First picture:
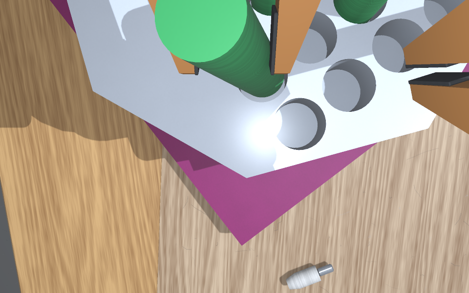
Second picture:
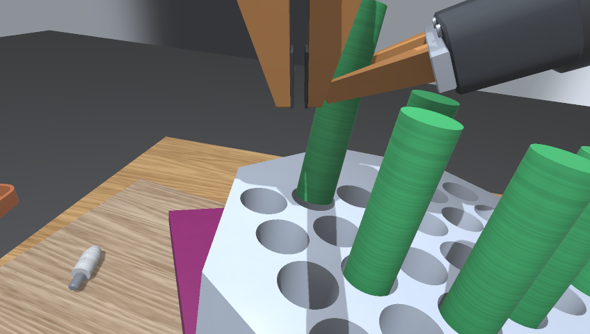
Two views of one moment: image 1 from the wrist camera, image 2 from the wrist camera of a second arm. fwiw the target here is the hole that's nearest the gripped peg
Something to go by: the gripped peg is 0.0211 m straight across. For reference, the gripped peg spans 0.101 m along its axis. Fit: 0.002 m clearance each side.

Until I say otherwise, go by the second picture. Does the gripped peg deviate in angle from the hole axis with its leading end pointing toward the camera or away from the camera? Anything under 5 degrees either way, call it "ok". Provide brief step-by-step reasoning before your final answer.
If it were straight, the gripped peg would be seen about 60° from end-on
It's seen about 68° from end-on
Its back end leans 68 - 60 = 8° away from the camera, so its leading end points toward the camera
=> toward

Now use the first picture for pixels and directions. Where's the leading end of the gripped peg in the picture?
[262, 75]

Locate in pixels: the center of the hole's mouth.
[261, 76]

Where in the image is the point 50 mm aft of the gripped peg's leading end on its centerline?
[242, 56]

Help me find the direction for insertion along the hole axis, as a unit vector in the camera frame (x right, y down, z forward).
[0.08, -0.03, 1.00]

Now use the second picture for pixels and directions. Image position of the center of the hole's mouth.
[313, 198]

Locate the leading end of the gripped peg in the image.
[314, 196]

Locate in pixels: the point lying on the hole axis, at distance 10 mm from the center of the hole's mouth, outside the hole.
[317, 182]

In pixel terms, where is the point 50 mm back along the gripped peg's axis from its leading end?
[336, 108]

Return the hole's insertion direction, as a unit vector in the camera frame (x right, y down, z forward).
[-0.20, 0.87, 0.45]

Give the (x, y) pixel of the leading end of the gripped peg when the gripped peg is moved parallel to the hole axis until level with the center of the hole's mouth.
[313, 198]

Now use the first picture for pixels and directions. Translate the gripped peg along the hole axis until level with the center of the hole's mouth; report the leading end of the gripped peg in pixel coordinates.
[262, 75]

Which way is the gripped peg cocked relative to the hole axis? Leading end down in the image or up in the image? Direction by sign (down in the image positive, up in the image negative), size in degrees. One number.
-1

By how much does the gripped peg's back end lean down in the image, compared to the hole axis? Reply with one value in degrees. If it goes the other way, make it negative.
1
